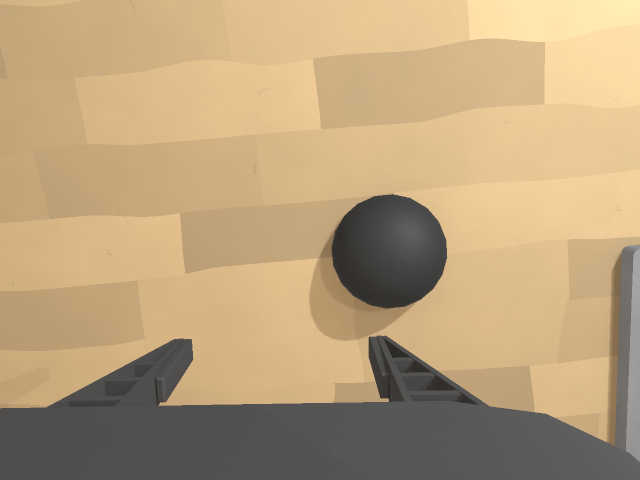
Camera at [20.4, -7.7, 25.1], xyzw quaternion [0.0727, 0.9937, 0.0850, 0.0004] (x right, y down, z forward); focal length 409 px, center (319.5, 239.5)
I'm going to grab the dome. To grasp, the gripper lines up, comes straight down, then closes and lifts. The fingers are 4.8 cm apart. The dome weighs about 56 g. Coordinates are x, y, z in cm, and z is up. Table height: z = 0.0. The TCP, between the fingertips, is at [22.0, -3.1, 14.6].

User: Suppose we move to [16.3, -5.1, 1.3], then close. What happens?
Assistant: A finger catches its edge, and pushes it aside.

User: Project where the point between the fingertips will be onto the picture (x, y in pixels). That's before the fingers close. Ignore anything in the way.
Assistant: [390, 204]

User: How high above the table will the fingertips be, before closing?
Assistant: 1.3 cm

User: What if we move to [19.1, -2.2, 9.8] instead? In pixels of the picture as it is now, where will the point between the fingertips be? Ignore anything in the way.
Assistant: [369, 306]

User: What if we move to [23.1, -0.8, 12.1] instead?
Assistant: [266, 381]

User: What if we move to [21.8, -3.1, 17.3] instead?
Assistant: [280, 402]

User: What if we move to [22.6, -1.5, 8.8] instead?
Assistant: [284, 325]
